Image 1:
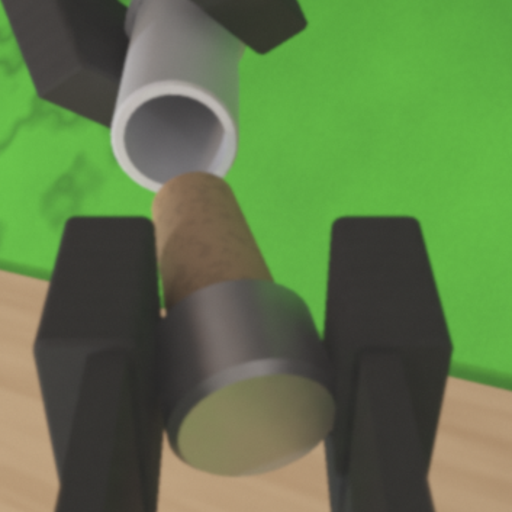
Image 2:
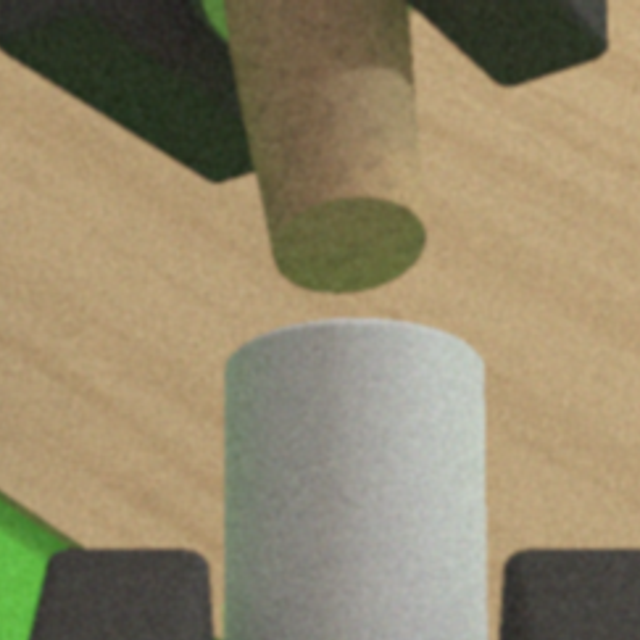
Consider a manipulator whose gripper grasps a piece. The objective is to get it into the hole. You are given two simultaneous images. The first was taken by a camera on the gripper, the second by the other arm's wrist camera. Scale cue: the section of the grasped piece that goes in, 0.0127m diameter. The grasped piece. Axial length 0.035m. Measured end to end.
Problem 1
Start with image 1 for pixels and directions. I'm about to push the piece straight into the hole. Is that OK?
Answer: Not yet. Tilt the piece's back end 13° left and 5° towards the camera, pivoting on its tip. Move the piece 3 mm left and 3 mm towards the camera. Then guide it straight in.
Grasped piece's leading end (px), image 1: [193, 206]
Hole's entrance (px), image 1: [175, 142]
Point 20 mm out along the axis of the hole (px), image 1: [166, 228]
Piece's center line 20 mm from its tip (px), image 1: [226, 320]
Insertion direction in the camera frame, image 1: [-0.02, -0.65, 0.76]
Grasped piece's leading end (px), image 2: [349, 247]
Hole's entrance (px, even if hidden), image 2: [353, 366]
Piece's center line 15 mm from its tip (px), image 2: [324, 65]
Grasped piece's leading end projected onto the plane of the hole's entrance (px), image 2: [350, 389]
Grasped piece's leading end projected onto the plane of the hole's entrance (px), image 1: [196, 165]

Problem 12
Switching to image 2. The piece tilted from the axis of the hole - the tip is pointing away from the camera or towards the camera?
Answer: Towards

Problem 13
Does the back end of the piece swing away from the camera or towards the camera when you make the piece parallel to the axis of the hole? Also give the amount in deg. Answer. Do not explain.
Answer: 12° towards

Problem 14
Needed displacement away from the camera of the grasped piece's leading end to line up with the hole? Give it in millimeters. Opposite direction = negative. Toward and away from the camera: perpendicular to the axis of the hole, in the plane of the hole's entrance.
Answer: -4

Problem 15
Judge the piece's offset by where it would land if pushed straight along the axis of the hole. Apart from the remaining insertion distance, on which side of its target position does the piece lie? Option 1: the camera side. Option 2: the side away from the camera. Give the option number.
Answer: 2
